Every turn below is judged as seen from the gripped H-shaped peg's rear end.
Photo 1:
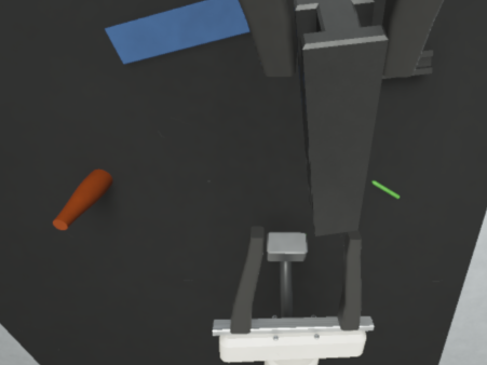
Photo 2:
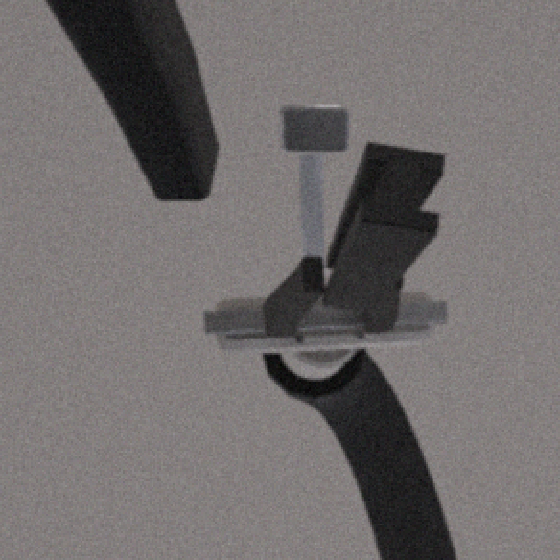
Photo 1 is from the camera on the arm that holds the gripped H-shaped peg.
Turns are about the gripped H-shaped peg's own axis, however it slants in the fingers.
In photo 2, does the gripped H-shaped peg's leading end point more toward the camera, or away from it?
toward
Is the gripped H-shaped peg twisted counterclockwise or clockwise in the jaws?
counterclockwise
